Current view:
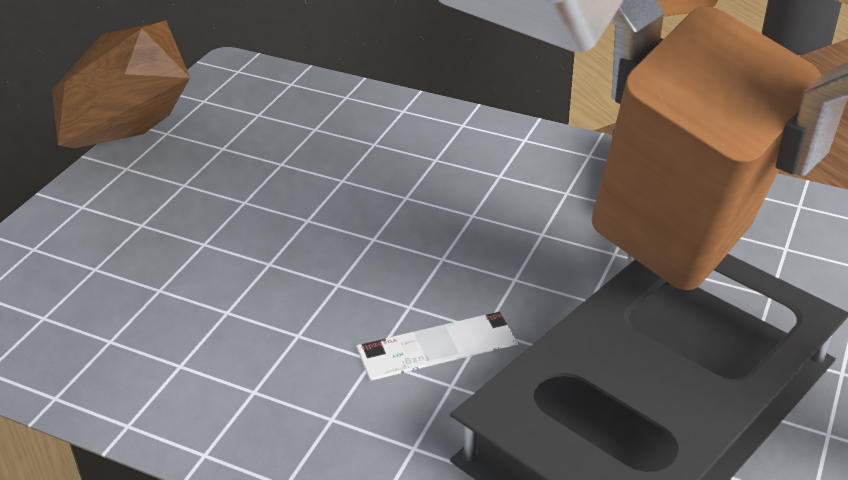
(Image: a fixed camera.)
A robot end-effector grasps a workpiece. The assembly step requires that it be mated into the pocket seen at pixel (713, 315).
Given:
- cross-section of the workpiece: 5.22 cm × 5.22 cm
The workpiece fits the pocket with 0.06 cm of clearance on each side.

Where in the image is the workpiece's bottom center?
x=672, y=218

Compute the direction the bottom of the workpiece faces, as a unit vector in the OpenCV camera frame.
[0.00, 0.51, 0.86]

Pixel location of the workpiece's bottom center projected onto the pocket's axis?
x=724, y=263

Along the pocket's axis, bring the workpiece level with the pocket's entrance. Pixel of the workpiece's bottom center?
x=664, y=269

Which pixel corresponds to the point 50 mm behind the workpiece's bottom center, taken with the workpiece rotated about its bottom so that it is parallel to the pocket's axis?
x=690, y=114

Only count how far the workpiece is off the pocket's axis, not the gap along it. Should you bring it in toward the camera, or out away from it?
In toward the camera

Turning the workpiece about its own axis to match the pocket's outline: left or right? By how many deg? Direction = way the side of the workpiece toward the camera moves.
Left, 1°

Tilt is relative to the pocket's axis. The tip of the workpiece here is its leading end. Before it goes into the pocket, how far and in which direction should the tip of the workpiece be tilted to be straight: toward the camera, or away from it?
19° toward the camera

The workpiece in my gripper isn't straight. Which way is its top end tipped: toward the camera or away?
Toward the camera.

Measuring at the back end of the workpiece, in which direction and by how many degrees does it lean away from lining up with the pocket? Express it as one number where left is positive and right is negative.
-7°
